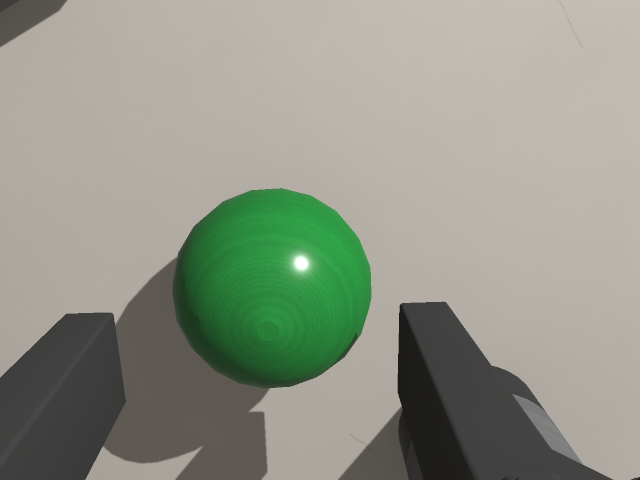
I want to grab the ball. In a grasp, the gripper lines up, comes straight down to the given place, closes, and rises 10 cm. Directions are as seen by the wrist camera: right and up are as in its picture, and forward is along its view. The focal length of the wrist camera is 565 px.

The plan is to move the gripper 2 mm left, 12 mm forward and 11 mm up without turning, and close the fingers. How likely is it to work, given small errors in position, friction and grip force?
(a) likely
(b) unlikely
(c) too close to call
a

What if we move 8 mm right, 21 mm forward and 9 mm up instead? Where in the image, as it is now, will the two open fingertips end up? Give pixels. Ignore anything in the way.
(185, 302) and (421, 294)

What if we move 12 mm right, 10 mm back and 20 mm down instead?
(166, 478) and (469, 466)

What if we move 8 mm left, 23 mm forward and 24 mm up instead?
(119, 241) and (351, 234)
